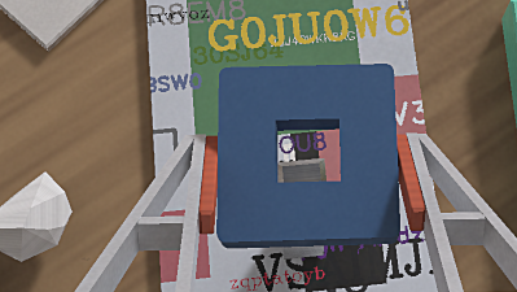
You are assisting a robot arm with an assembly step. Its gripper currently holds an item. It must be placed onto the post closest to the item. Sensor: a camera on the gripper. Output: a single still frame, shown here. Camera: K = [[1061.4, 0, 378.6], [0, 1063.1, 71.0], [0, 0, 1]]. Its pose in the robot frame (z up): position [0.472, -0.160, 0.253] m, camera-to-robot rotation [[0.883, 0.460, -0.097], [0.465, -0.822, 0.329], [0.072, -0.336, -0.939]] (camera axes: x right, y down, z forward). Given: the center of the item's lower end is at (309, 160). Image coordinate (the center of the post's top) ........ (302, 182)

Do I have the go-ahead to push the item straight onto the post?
No. Swing the item's upper end 2° right, pivoting on its bottom. Turn it 5° counterclockwise, as seen from its upper end. Shift the item 0.001 m left and 0.002 m down in the image. Then guide it straight on.
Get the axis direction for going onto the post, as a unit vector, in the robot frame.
[0.00, 0.00, -1.00]
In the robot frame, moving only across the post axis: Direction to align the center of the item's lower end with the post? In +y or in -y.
-y
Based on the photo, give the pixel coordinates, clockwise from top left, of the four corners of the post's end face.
(282, 166), (319, 162), (323, 198), (285, 202)
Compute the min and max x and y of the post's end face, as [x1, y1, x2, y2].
[282, 162, 323, 202]
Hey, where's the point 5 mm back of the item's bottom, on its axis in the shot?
(308, 153)
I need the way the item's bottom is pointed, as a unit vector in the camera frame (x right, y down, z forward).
[-0.03, 0.33, 0.95]
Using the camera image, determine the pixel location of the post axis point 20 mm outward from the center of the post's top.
(303, 154)
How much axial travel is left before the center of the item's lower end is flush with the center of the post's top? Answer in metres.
Hard to tell when looking along the axis: probably 0.000 to 0.018 m. A look from the side would help.
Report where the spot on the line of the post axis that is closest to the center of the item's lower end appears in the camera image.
(302, 171)
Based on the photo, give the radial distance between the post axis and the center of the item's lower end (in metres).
0.002 m
